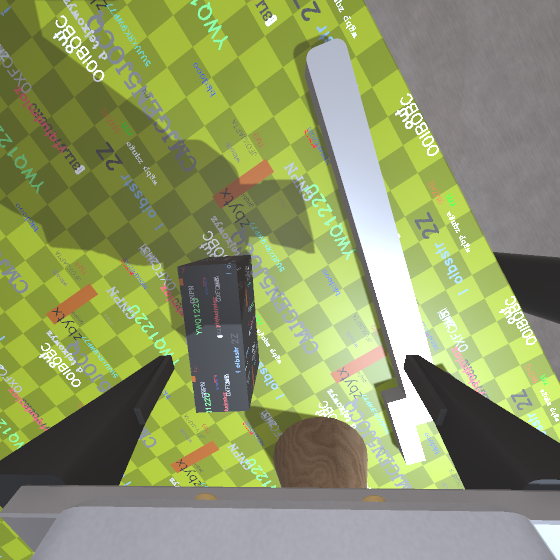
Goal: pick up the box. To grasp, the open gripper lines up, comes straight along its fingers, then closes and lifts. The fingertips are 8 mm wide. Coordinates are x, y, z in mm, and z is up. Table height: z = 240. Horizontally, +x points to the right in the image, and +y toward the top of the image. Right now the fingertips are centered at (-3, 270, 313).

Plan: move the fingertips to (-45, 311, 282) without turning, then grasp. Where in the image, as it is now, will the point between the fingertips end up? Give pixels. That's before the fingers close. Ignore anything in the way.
(209, 260)

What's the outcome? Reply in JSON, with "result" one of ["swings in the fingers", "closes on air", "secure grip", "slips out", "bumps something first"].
{"result": "secure grip"}
